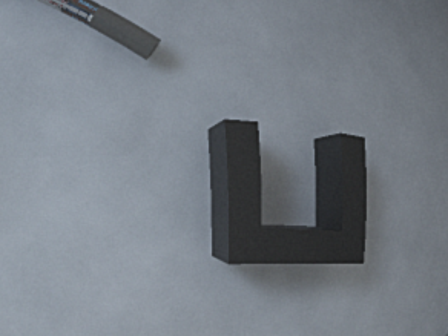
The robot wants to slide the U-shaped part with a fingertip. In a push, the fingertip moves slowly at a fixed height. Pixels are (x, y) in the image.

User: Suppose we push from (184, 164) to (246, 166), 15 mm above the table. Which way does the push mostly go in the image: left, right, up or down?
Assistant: right

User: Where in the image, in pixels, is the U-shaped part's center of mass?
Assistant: (291, 207)

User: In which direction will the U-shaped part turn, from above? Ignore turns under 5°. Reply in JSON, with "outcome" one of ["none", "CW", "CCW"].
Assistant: {"outcome": "CW"}
